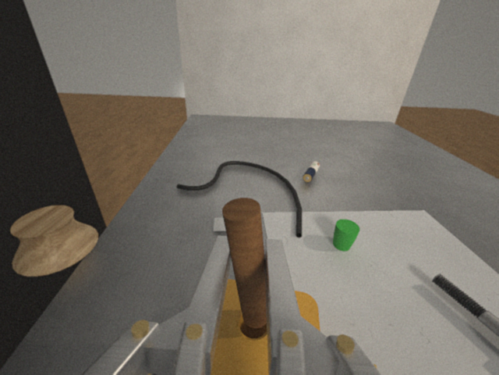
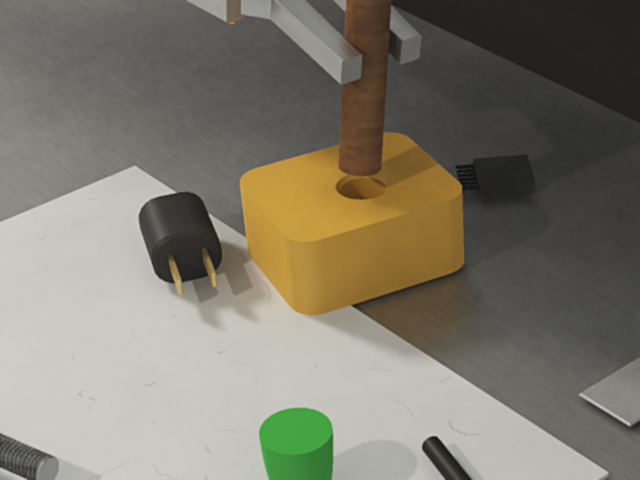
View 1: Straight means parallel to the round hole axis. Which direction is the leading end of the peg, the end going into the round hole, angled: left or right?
right

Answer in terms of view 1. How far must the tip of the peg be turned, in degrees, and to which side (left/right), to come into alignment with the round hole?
8 degrees, left

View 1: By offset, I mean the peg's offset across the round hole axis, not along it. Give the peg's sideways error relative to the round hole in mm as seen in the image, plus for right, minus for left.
+1.0 mm

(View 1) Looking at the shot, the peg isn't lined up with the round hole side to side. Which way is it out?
Right
